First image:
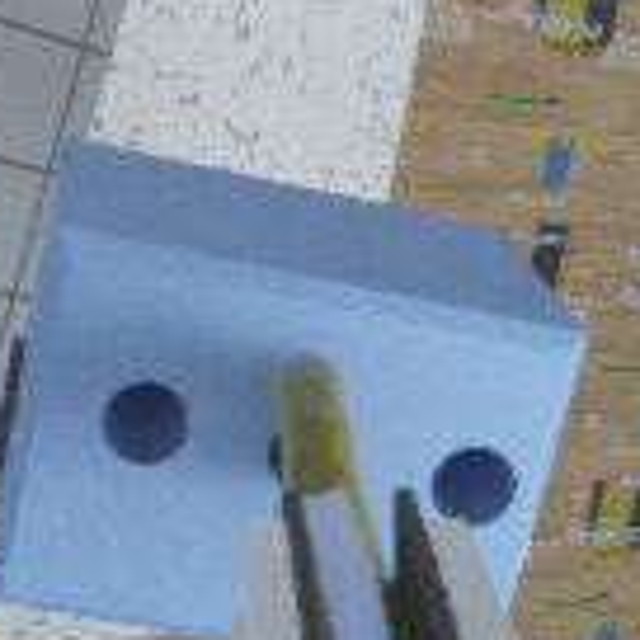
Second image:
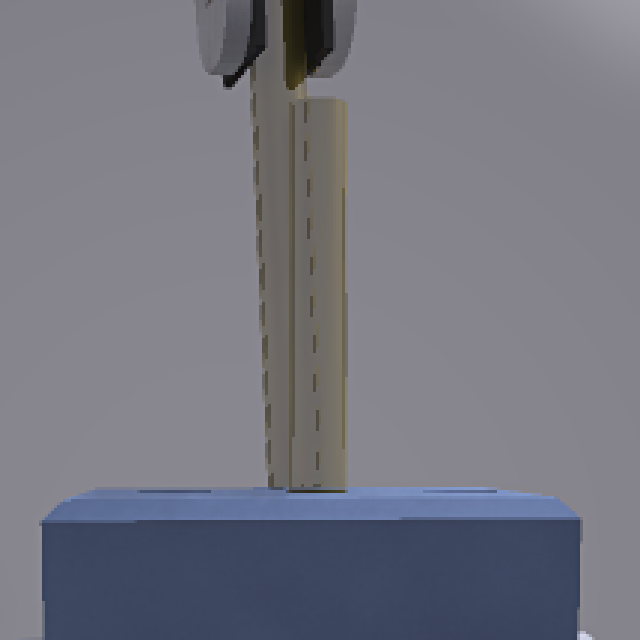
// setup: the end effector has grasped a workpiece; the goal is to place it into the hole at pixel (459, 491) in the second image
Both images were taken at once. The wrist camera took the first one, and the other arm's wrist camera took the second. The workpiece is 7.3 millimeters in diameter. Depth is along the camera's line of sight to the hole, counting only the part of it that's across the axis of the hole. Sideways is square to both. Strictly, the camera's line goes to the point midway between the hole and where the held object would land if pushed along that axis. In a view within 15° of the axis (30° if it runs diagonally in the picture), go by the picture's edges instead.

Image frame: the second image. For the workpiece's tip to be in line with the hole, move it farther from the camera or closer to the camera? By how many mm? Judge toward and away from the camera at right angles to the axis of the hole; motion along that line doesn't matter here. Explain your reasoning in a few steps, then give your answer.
The second image: tip at (295, 486), hole at (459, 491)
The first image: tip at (307, 386), hole at (473, 487)
Let g be the gap along the axis, d the offset away from the second image's camera, and s the offset to the right in the second image
s ≈ -21.4 mm
In the second image it looks 0.6 mm out along the axis: 1.0 g + 0.03 d = 0.6
In the first image it looks -10.8 mm across the axis (right is positive): 0.74 d + 0.67 s = -10.8
Solving: g = 0.5 mm, d = 4.8 mm
So: 4.8 mm closer

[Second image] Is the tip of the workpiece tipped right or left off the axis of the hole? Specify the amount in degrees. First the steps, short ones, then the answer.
Tip at (295, 486)
50 mm back along its center line: (279, 97)
If it were straight, that would be at (295, 98)
The difference has a component of 15.3 px left
At about 7.71 px/mm, that's 15.3 / 7.71 = 2.0 mm
Its tail end leans asin(2.0 / 50) = 2° that way, so its tip points right
So: 2 deg right

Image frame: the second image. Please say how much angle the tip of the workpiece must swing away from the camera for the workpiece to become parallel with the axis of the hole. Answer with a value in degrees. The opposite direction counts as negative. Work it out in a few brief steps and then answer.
If it were straight, the workpiece would be seen about 88° from end-on
It's seen about 87° from end-on
Its tail end leans 88 - 87 = 1° closer to the camera, so its tip points farther from the camera
So: -1
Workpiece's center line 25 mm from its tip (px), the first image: (322, 468)
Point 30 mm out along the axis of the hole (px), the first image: (531, 600)
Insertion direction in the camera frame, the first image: [-0.06, -0.31, 0.95]
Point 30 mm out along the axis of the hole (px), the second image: (463, 250)
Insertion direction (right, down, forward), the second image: [0.00, 1.00, 0.10]
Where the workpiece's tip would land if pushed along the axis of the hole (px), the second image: (295, 490)
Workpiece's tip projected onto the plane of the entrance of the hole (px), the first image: (307, 384)
